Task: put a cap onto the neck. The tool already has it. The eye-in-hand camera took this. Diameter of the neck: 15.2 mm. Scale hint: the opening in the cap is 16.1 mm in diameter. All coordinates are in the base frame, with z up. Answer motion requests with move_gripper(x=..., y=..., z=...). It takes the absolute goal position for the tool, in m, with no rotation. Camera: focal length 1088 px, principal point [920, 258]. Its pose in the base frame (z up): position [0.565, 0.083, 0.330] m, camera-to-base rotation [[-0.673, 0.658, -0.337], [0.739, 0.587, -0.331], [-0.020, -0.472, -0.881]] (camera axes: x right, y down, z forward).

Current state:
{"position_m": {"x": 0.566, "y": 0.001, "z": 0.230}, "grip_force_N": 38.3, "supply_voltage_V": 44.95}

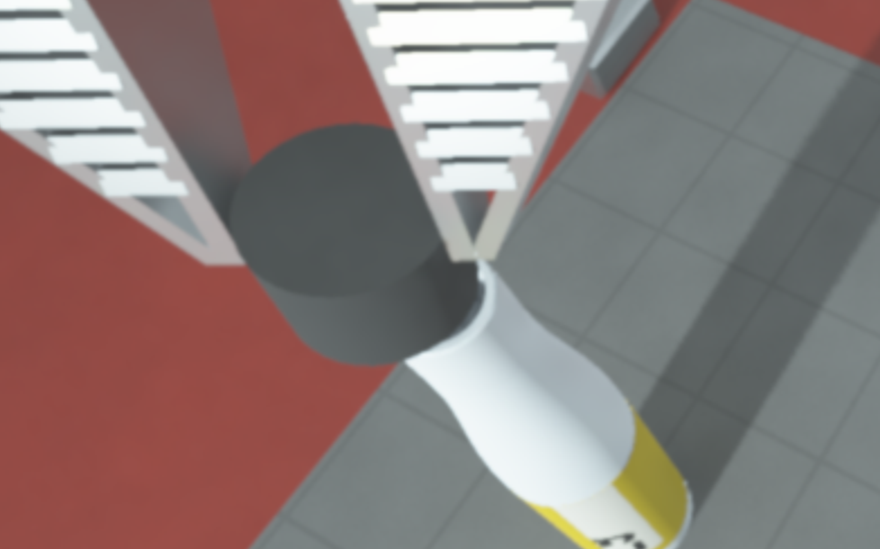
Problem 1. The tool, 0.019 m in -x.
move_gripper(x=0.547, y=0.001, z=0.230)
